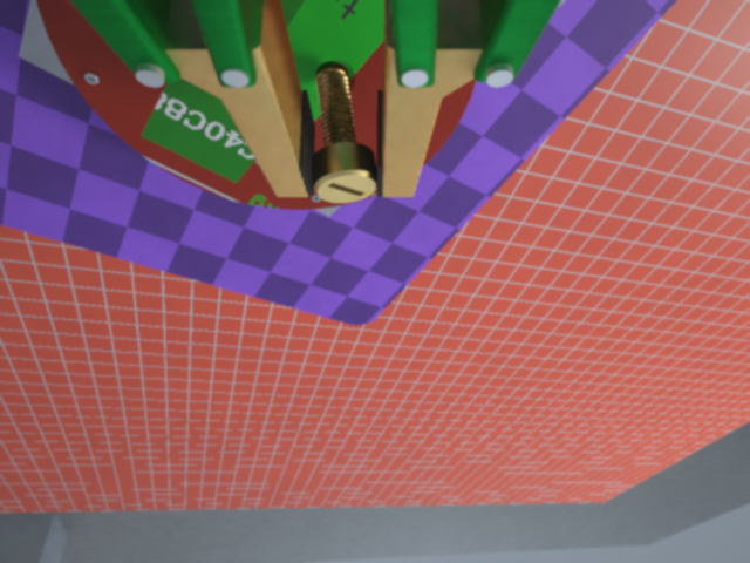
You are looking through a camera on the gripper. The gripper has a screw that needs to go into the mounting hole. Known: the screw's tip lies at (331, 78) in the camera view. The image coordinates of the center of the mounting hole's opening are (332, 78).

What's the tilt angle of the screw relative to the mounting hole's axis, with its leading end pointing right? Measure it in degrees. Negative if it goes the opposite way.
-11

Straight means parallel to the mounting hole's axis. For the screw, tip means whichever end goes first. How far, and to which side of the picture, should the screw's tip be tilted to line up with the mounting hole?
11° to the right

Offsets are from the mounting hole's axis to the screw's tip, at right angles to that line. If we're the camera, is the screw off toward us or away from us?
toward us

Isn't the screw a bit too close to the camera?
Yes

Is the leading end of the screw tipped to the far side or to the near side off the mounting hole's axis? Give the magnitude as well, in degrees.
17° to the near side

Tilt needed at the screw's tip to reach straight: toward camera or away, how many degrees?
Away, 17°
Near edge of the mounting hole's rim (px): (333, 62)
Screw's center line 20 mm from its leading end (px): (339, 134)
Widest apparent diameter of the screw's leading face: 31 px
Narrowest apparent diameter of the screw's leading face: 21 px
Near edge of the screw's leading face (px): (333, 67)
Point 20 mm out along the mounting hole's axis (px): (329, 118)
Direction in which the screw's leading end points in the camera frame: [-0.14, -0.95, 0.27]
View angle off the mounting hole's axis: 33°
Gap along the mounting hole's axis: 3 mm
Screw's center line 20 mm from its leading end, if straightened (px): (327, 119)
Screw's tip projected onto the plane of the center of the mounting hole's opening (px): (331, 72)
